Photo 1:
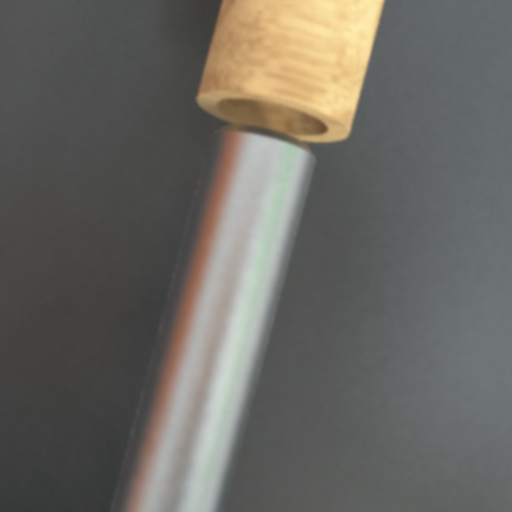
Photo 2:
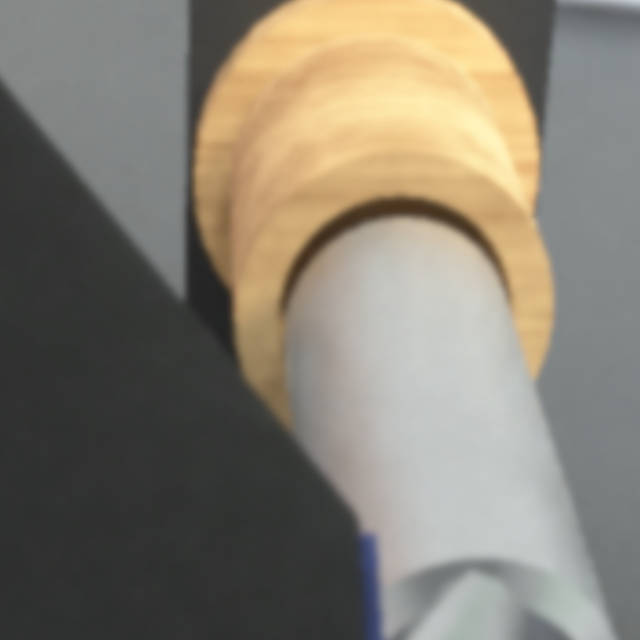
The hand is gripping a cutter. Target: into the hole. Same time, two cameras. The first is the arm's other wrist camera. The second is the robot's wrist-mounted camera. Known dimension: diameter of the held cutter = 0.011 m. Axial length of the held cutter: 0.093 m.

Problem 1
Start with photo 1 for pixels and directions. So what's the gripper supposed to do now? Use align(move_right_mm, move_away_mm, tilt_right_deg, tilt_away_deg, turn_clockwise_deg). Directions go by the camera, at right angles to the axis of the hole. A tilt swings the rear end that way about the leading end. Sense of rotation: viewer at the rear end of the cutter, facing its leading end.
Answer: align(0.1, 0.3, 0, 0, 0)
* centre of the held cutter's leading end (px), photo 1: (265, 137)
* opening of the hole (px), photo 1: (271, 117)
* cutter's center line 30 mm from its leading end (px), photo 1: (189, 422)
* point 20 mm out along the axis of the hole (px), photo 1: (221, 305)
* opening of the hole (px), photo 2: (394, 317)
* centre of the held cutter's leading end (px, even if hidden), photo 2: (394, 327)
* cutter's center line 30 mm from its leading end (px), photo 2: (445, 578)
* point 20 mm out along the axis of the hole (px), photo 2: (424, 467)
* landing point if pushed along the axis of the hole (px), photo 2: (391, 312)
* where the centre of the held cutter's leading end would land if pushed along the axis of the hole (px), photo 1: (271, 116)
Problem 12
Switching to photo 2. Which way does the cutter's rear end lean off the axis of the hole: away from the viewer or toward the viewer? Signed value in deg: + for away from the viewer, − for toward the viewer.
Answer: 0
